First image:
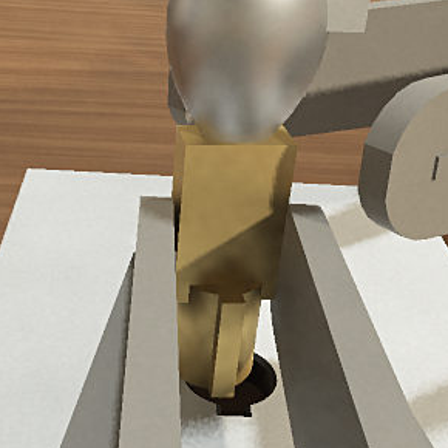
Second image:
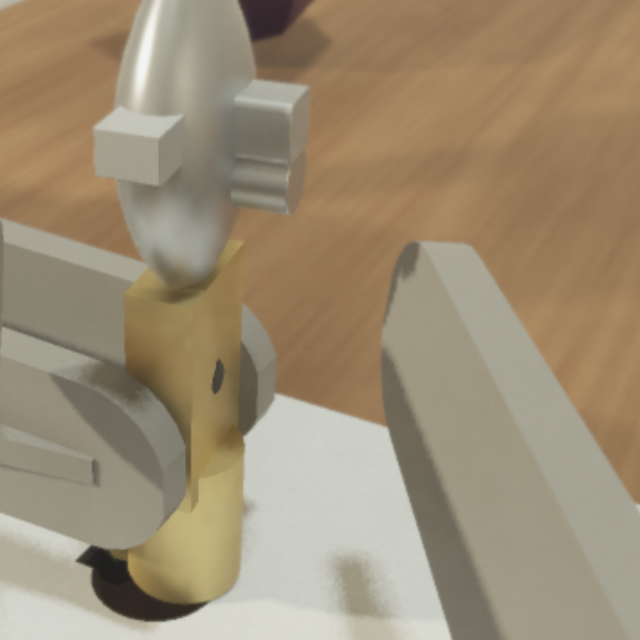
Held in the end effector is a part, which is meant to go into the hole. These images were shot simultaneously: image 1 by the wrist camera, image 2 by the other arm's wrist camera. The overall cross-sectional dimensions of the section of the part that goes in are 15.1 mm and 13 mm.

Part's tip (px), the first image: [210, 363]
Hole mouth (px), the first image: [229, 374]
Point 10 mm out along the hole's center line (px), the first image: [236, 322]
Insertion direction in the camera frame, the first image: [-0.07, 0.87, 0.48]
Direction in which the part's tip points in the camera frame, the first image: [-0.07, 0.88, 0.48]
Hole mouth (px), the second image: [155, 576]
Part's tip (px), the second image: [184, 566]
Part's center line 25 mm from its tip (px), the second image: [185, 383]
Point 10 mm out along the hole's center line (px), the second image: [154, 506]
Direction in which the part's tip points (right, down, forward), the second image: [0.01, 0.89, 0.46]
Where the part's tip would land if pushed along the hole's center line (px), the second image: [184, 568]
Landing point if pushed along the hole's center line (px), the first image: [210, 364]
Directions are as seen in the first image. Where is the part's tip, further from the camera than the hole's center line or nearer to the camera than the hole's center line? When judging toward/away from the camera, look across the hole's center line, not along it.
Further
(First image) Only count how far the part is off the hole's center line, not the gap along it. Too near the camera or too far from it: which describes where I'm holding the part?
Too far from it.
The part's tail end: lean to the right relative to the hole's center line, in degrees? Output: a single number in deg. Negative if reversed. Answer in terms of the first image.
0
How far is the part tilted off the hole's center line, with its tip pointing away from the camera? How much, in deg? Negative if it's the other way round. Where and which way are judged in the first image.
0
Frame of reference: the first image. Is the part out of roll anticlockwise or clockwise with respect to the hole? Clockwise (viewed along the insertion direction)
Anticlockwise
